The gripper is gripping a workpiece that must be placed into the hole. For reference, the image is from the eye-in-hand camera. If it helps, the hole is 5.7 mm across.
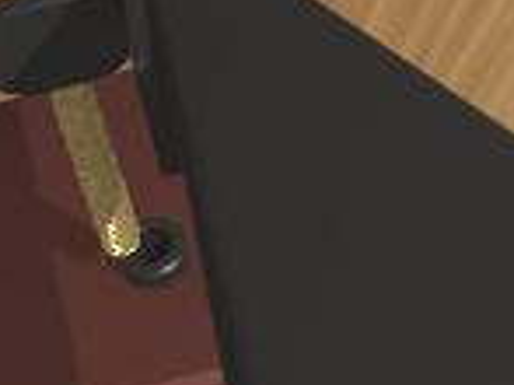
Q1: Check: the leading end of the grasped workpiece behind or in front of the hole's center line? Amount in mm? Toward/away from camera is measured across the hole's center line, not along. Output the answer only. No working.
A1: 2.4 mm in front
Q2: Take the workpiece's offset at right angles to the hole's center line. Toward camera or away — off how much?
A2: 2.4 mm toward the camera.
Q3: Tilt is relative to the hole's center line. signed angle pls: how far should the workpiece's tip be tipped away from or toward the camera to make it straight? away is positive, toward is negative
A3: -3°
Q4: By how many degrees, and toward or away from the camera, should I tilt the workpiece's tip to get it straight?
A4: 3 degrees, toward the camera.
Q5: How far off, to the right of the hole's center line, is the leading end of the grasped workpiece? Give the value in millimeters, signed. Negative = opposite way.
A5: -3.3
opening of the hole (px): (150, 244)
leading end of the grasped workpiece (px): (121, 240)
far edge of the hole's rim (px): (145, 227)
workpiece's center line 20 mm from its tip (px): (84, 129)
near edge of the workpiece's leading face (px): (126, 256)
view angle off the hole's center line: 41°
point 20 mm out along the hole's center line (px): (115, 131)
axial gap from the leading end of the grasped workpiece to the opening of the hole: 5.0 mm
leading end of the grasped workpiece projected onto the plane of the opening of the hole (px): (130, 267)
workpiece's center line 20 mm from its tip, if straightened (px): (82, 123)
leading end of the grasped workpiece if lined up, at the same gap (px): (142, 217)
